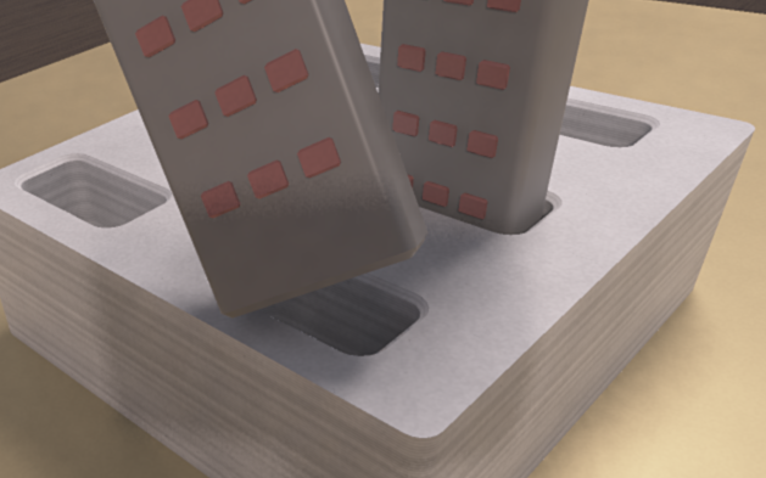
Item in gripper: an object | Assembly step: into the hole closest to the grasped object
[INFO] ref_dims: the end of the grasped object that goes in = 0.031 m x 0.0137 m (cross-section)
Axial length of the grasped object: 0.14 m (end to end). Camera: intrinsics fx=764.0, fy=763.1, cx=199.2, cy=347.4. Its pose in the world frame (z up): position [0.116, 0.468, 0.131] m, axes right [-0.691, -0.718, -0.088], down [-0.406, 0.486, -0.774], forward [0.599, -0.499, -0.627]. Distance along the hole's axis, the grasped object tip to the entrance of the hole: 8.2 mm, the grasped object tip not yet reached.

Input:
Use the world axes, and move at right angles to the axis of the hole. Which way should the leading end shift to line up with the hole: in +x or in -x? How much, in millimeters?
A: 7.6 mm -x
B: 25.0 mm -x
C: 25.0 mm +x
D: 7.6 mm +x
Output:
D

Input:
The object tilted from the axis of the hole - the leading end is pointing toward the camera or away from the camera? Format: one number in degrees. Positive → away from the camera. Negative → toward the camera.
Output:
-27

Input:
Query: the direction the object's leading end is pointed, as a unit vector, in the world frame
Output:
[-0.54, 0.10, -0.83]

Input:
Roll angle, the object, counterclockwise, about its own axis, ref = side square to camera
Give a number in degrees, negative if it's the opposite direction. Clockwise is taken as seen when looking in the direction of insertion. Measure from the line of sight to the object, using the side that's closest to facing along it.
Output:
-18

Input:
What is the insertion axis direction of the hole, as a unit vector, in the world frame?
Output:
[0.00, 0.00, -1.00]

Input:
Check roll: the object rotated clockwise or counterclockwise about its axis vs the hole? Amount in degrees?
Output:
counterclockwise, 28°

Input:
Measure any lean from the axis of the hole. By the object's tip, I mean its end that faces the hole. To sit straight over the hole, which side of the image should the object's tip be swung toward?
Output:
Left

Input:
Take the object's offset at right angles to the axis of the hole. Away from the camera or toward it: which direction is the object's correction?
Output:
Away from the camera.

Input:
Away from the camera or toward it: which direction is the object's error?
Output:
Toward the camera.

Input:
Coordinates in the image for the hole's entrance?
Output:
(311, 289)

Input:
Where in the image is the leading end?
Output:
(325, 281)

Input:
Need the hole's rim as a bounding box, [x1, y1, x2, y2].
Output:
[203, 235, 430, 357]

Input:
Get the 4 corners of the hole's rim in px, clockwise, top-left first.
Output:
(203, 276), (268, 235), (430, 304), (364, 357)

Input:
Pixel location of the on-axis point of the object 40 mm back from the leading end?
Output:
(224, 20)

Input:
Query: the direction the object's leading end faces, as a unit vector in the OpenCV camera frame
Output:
[0.38, 0.91, 0.15]

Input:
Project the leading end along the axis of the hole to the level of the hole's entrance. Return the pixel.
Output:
(324, 324)

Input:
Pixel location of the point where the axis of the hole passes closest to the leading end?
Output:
(311, 247)

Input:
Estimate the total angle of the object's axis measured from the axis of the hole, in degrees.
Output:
34°
